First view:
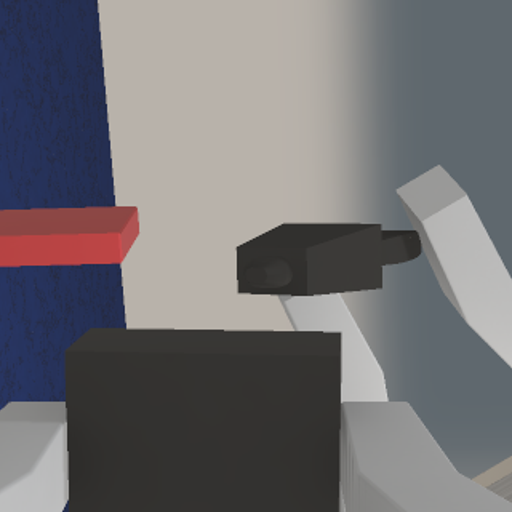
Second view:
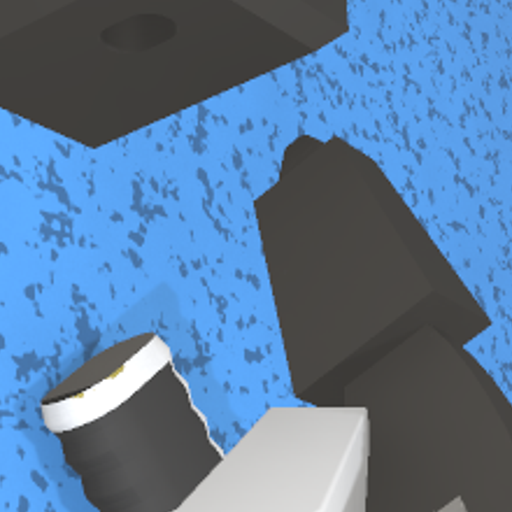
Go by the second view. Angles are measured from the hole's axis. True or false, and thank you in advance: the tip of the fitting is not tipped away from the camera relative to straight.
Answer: False

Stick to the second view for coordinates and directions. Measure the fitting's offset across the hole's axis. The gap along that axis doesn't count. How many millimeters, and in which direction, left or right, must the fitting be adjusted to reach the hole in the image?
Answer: 14.5 mm, left

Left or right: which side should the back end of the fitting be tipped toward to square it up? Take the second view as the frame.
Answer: Left

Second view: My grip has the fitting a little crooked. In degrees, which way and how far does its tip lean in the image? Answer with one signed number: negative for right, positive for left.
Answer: 15°

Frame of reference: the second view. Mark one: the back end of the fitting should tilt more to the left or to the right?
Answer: left

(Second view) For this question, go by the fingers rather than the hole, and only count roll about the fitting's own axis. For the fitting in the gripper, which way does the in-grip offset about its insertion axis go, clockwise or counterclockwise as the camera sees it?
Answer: counterclockwise

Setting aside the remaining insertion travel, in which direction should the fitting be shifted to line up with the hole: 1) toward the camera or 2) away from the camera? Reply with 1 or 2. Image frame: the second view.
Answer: 1

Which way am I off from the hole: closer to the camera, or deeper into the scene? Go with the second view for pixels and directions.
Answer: Deeper into the scene.
